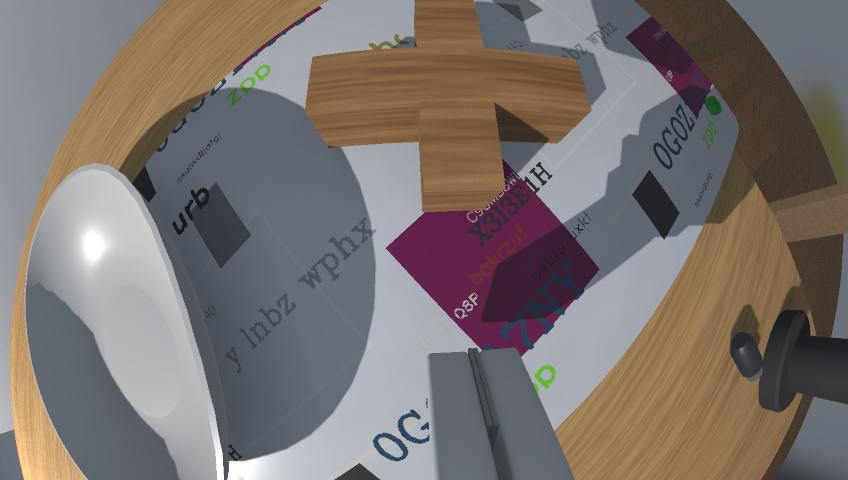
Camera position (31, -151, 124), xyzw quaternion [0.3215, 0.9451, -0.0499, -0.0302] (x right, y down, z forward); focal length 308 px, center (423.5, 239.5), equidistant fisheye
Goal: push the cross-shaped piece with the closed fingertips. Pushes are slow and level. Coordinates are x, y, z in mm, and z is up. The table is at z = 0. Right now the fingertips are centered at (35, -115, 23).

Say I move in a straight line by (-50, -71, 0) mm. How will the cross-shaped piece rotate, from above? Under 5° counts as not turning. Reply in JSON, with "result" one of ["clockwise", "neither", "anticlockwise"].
{"result": "neither"}

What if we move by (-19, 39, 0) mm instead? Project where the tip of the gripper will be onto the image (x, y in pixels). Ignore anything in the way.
(568, 405)

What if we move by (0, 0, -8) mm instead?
(466, 361)

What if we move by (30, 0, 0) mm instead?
(401, 416)
